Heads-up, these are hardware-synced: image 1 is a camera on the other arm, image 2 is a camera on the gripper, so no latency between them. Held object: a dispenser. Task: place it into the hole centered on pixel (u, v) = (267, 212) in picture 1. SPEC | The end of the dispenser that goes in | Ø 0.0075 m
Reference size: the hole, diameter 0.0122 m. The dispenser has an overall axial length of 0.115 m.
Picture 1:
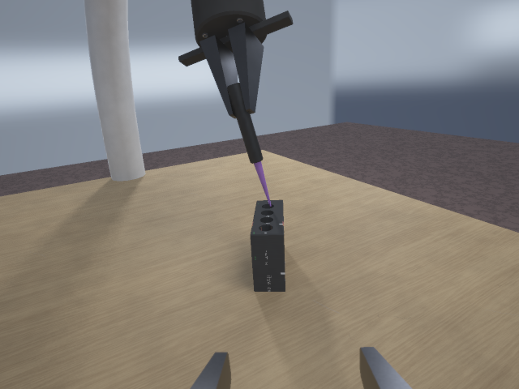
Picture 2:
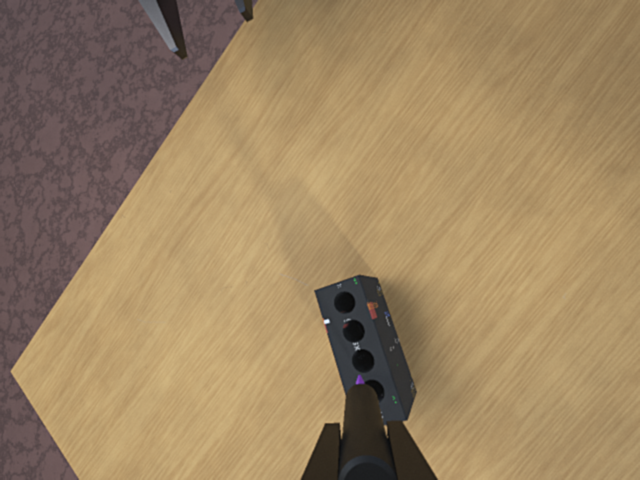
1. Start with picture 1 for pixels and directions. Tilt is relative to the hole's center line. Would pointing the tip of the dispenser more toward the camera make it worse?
Yes

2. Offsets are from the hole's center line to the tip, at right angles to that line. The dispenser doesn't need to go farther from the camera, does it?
No, it doesn't.

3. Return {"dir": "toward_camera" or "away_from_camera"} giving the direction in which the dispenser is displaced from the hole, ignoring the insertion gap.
{"dir": "away_from_camera"}

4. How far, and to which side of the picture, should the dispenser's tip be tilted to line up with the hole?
13.6° to the left

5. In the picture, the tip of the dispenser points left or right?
right
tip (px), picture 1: (270, 206)
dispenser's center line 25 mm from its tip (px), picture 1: (263, 181)
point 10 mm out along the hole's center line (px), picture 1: (266, 202)
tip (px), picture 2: (359, 376)
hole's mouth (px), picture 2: (363, 360)
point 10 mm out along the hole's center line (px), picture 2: (358, 364)
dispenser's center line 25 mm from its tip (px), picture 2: (360, 387)
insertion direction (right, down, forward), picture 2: [0.33, 0.13, 0.94]
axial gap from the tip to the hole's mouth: 4.1 mm
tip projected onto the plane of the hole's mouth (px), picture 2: (361, 374)
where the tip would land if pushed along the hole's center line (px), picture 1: (270, 209)
